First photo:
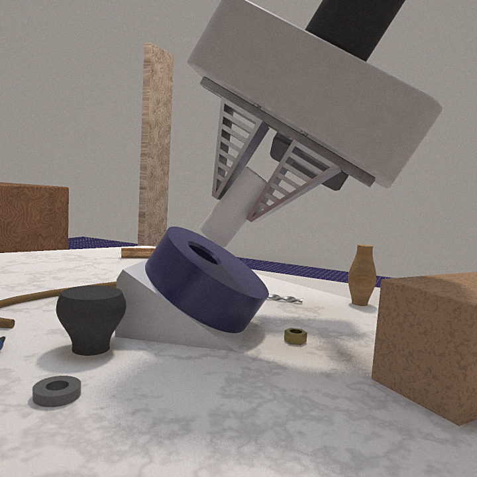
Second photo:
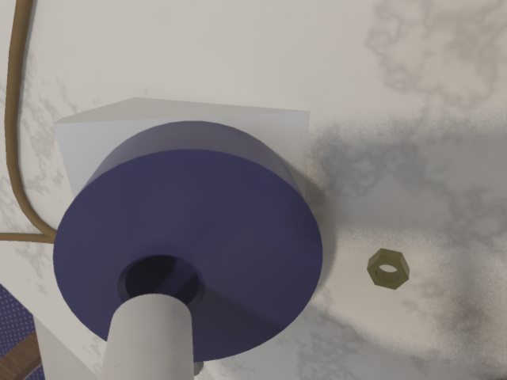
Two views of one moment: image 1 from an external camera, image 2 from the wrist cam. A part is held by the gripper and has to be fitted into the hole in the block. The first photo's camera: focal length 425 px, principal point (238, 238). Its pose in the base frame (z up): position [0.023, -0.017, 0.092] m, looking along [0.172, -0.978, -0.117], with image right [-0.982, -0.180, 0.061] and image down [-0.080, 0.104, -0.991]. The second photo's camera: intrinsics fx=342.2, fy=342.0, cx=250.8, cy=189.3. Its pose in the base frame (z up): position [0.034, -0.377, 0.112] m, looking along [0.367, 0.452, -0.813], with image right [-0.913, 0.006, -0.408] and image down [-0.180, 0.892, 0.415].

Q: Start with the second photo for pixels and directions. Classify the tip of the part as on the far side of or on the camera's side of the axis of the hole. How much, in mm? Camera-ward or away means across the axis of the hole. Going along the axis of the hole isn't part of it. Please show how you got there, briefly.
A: The second photo: leading end at (152, 323), hole at (162, 288)
The first photo: leading end at (212, 236), hole at (204, 252)
Let g be the gap along the axis, d the offset away from the second photo's camera, and s the offset to the right in the second photo
s ≈ -1.1 mm
In the second photo it looks 9.8 mm out along the axis: 0.68 g + 0.74 d = 9.8
In the first photo it looks 12.2 mm out along the axis: 0.97 g - 0.23 d - 0.1 s = 12.2
Solving: g = 12.8 mm, d = 1.5 mm
Final answer: Far side, 1.5 mm
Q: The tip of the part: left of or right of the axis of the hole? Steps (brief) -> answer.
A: Leading end at (152, 323), hole at (162, 288)
Gap along the axis ≈ 12.8 mm
Pushed straight in, it lands at (158, 292)
Its miss has a component of 3.4 px left
Scale that way ≈ 3.15 px/mm
Offset = 3.4 / 3.15 = 1.1 mm
Final answer: Left
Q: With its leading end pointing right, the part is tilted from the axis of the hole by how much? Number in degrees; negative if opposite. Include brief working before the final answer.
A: Leading end at (152, 323)
10 mm back along its center line: (149, 352)
If it were straight, that would be at (146, 352)
The difference has a component of 3.0 px right
At about 3.86 px/mm, that's 3.0 / 3.86 = 0.8 mm
Its back end leans asin(0.8 / 10) = 5° that way, so its leading end points left
Final answer: -5
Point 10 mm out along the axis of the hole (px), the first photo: (212, 241)
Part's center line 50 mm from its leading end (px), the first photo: (258, 178)
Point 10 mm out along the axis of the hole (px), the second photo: (158, 312)
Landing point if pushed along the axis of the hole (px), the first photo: (202, 251)
